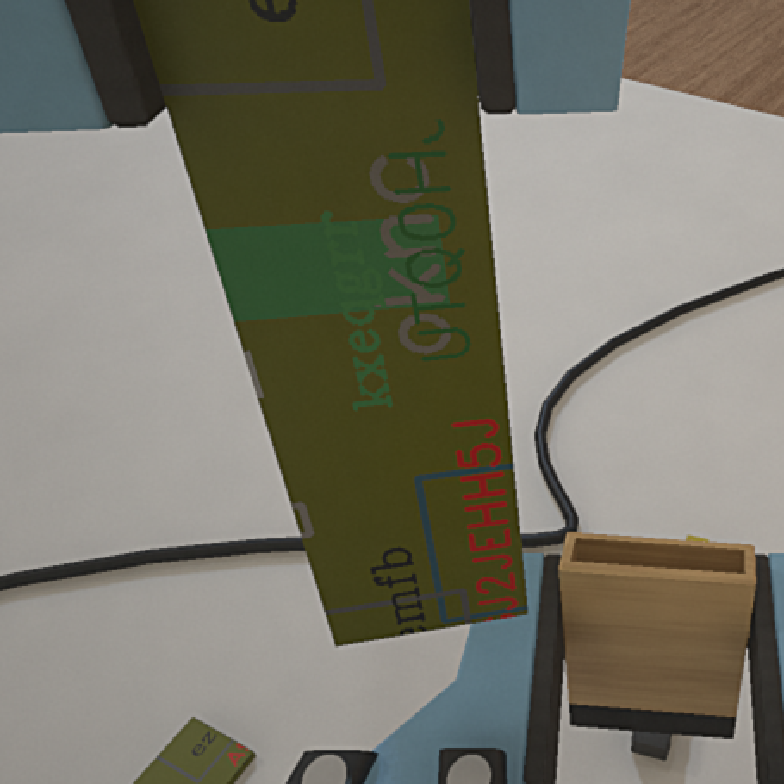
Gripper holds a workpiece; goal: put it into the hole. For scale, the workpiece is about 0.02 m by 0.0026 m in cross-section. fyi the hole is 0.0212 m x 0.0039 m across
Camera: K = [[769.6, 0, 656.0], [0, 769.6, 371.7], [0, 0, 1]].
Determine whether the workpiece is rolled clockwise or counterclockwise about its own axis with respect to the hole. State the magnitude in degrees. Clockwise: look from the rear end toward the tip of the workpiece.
18° counterclockwise
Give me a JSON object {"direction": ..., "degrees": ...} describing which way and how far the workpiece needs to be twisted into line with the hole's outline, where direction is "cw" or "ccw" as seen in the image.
{"direction": "cw", "degrees": 18}
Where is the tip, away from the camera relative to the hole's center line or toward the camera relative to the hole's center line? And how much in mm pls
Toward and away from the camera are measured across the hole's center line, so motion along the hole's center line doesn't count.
7 mm toward
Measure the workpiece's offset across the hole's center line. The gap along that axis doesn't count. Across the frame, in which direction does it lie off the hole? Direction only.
left
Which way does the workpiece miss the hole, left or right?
left
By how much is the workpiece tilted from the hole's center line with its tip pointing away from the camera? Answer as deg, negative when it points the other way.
-1
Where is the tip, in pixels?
(434, 621)
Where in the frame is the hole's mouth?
(658, 555)
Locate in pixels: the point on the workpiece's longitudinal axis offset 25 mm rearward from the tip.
(398, 439)
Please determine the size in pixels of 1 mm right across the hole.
8.1
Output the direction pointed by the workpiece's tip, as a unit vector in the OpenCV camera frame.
[-0.03, 0.84, 0.55]
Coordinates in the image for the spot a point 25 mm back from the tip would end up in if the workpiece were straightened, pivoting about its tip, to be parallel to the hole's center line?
(396, 442)
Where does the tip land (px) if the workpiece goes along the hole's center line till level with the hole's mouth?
(437, 632)
